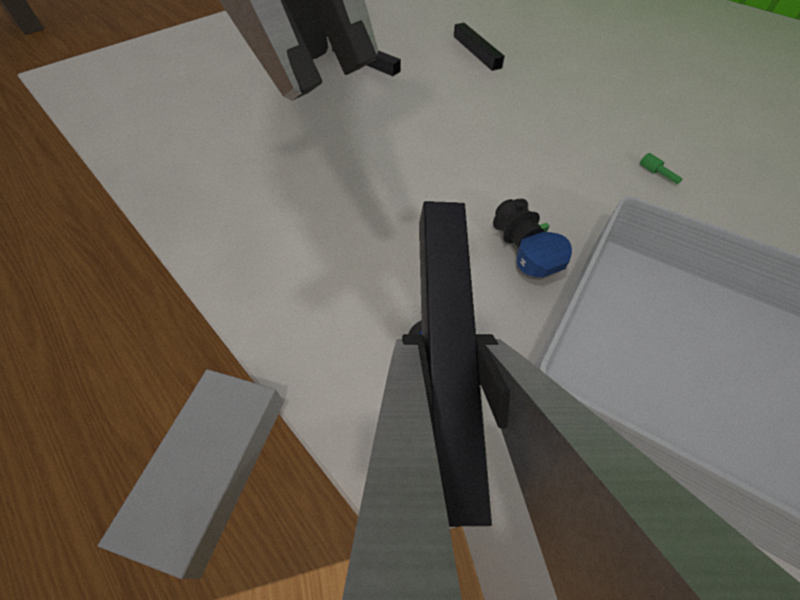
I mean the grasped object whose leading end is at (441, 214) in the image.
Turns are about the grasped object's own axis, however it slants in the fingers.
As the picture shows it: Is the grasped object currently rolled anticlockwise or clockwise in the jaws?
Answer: Clockwise

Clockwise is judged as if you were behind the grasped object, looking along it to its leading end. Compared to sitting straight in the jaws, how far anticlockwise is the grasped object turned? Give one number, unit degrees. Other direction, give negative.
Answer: -4
